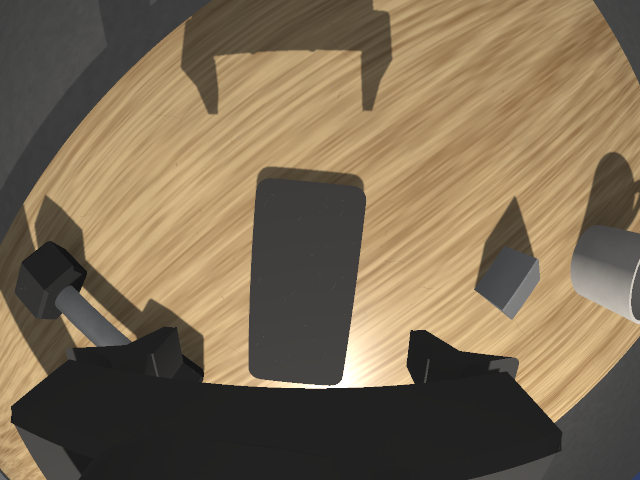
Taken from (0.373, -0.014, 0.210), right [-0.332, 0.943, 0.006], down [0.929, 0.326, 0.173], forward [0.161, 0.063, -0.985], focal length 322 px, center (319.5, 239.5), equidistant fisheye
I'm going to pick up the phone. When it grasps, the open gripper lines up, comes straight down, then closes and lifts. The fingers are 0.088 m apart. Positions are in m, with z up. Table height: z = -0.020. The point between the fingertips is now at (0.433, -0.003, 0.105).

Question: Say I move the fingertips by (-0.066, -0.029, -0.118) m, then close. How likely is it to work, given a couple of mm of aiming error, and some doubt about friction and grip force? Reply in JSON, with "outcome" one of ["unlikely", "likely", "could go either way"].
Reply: {"outcome": "unlikely"}

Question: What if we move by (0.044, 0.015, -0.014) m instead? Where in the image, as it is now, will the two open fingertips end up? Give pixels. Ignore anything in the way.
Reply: (206, 412) and (387, 416)

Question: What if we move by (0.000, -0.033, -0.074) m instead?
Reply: (178, 268) and (322, 270)
